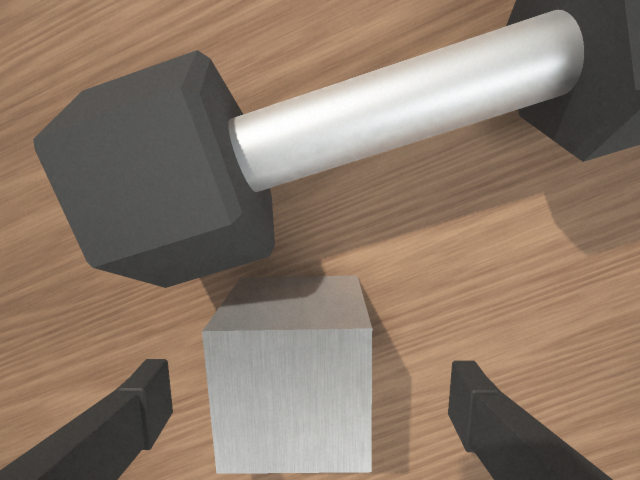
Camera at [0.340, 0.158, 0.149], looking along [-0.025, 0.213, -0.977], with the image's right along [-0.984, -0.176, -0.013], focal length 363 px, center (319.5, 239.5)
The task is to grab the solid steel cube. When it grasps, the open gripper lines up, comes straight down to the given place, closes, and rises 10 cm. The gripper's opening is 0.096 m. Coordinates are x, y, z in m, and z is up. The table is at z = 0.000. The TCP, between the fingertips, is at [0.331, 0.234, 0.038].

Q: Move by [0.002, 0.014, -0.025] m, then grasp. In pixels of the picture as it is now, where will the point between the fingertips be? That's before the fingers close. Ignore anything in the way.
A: [300, 379]

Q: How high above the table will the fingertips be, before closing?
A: 0.013 m

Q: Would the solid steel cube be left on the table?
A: No.
